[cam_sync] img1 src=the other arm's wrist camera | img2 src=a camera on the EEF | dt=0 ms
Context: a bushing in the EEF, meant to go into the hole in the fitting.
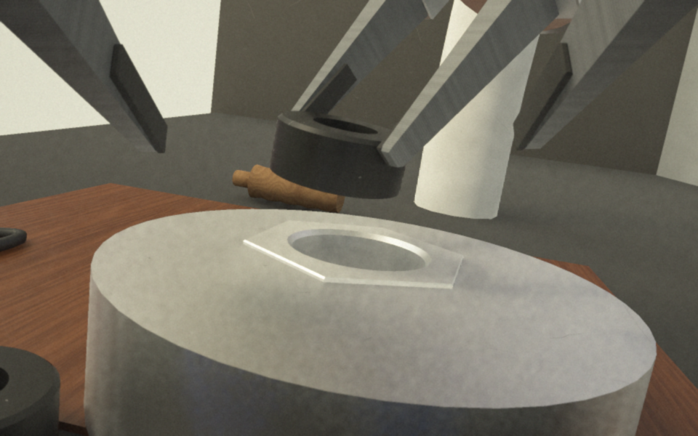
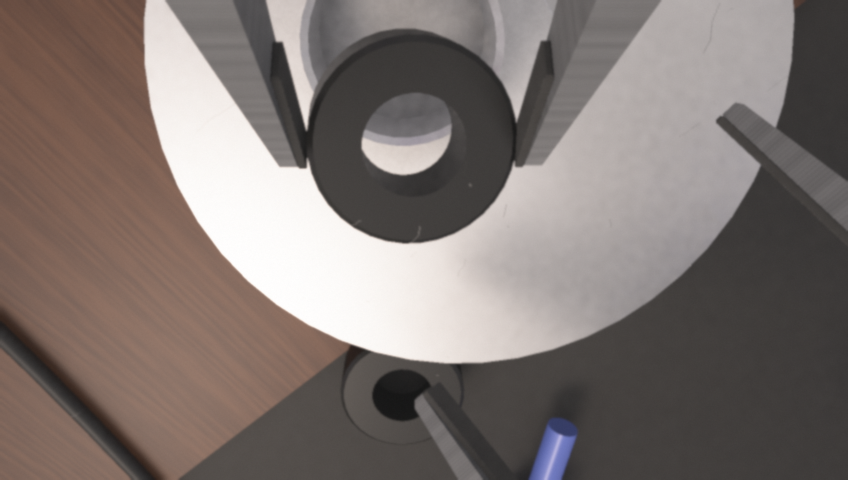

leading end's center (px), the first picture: x=335, y=177
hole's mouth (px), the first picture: x=359, y=247
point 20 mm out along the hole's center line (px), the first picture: x=368, y=185
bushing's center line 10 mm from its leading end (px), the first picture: x=341, y=144
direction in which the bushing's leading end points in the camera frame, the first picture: [-0.20, 0.94, 0.28]
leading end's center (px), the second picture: x=404, y=128
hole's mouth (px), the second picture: x=402, y=45
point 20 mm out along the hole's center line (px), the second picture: x=403, y=54
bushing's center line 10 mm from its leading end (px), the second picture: x=410, y=139
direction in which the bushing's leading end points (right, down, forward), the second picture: [-0.13, -0.36, 0.92]
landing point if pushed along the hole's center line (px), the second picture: x=404, y=108
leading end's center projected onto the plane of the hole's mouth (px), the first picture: x=325, y=251
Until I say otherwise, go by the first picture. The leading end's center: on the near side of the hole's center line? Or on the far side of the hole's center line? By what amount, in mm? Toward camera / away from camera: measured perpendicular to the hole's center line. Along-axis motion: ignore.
9.6 mm to the near side
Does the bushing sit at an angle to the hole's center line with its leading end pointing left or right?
left
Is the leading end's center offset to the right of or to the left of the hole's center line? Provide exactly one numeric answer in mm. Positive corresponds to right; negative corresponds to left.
-10.3
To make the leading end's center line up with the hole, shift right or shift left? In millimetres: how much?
10.3 mm right
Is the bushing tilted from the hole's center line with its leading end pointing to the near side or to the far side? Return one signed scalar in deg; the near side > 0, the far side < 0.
-5
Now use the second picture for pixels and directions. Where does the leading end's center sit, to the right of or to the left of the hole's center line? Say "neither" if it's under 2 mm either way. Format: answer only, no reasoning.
neither
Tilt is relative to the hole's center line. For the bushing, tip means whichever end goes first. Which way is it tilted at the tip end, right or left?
left
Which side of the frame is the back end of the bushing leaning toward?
Right
